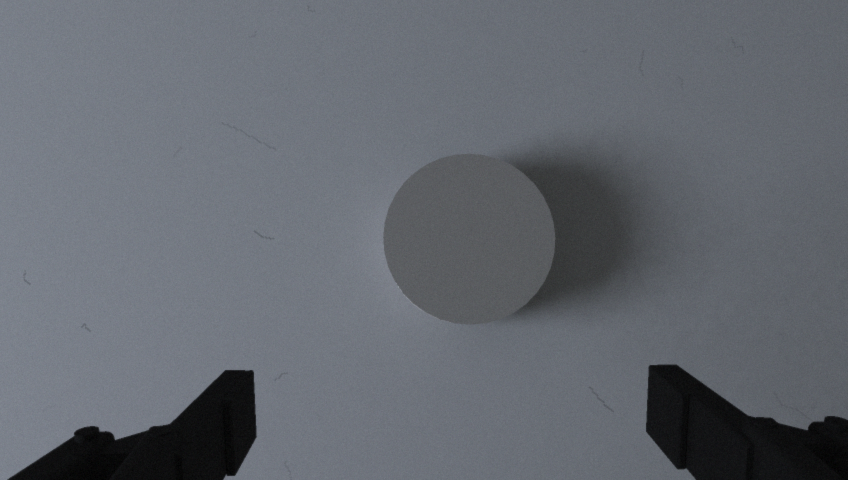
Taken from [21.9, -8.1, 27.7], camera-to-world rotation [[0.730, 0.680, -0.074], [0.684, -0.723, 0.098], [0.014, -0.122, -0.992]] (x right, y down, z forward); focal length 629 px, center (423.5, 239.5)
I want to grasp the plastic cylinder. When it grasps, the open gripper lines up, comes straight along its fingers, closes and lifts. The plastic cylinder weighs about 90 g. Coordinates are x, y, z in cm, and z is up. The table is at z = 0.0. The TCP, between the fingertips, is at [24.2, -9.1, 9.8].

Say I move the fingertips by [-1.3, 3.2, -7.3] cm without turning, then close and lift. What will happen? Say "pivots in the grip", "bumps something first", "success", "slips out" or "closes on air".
slips out

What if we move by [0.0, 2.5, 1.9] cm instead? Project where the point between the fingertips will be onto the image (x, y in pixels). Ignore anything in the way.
[523, 336]

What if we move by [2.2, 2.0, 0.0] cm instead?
[559, 402]

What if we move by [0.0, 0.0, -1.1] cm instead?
[449, 396]

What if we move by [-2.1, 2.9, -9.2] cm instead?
[450, 288]

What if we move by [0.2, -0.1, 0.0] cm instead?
[453, 409]

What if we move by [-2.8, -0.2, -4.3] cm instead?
[382, 333]

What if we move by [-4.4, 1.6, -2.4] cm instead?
[380, 259]

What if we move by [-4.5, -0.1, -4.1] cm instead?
[348, 297]
